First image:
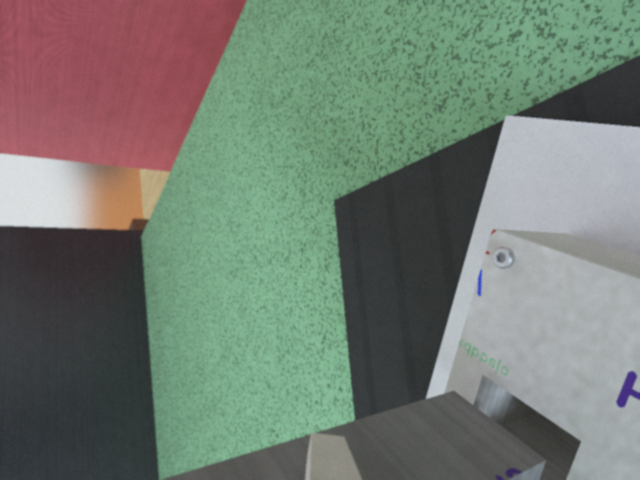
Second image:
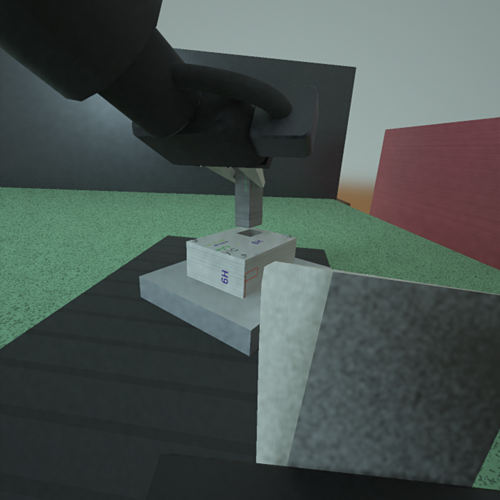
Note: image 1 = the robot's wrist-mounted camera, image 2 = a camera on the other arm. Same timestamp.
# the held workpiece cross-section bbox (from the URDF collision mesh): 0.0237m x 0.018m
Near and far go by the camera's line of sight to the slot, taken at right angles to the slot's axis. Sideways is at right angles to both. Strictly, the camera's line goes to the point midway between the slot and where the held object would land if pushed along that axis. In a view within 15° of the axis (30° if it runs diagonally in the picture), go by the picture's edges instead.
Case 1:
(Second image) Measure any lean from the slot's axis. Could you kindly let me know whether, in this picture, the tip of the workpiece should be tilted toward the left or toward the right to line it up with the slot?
The tip should be tilted toward the left.
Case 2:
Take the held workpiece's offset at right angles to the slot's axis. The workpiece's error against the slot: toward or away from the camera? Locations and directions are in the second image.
Away
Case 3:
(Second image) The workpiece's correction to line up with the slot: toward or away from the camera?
Toward
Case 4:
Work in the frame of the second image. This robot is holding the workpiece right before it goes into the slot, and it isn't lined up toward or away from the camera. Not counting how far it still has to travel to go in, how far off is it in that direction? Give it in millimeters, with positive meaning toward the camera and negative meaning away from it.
-3.0 mm
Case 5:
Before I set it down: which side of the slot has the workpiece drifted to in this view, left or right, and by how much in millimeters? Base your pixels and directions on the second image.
Left, 1.9 millimeters
